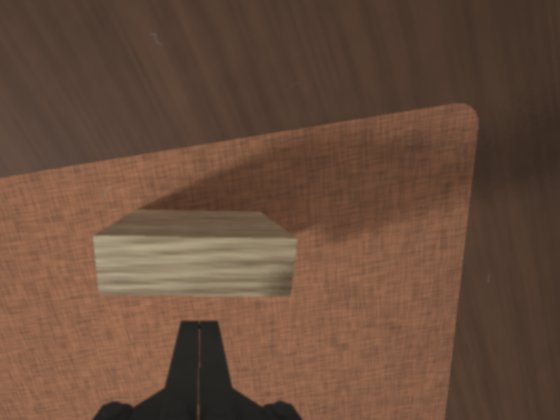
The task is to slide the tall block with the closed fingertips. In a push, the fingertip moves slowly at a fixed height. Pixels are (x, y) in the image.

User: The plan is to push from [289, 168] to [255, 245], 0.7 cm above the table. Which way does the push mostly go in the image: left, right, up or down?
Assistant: down

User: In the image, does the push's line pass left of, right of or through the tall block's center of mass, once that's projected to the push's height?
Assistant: Right of it

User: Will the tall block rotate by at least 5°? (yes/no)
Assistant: yes
